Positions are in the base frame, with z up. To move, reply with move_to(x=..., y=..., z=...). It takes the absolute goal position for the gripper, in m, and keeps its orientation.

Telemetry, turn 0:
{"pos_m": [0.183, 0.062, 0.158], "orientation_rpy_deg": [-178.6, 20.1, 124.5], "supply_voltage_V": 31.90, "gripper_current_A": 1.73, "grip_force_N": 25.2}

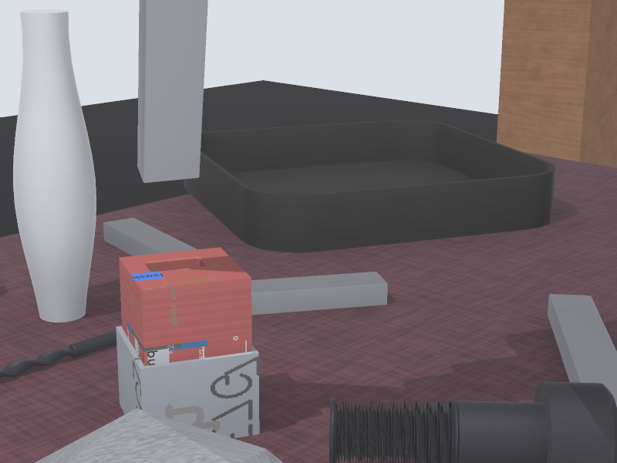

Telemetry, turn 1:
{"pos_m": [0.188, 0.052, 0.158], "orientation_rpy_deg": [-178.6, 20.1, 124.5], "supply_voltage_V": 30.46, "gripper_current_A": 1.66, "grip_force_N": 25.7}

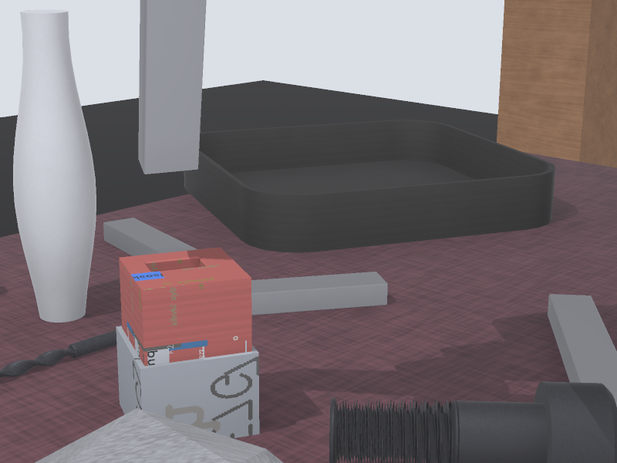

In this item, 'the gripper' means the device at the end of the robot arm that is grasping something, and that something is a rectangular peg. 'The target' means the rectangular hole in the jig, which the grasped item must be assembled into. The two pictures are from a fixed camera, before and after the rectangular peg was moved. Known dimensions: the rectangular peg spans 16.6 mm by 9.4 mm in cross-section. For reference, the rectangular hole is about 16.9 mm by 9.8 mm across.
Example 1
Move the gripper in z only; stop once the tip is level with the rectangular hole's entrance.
move_to(x=0.188, y=0.052, z=0.127)
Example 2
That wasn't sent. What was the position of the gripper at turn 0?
[0.183, 0.062, 0.158]
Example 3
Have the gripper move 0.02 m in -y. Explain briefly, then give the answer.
Now at [0.188, 0.052, 0.158]
Move by [0.000, -0.020, 0.000]
x: 0.188 + 0.000 = 0.188
y: 0.052 - 0.020 = 0.032
z: 0.158 + 0.000 = 0.158
So: move_to(x=0.188, y=0.032, z=0.158)
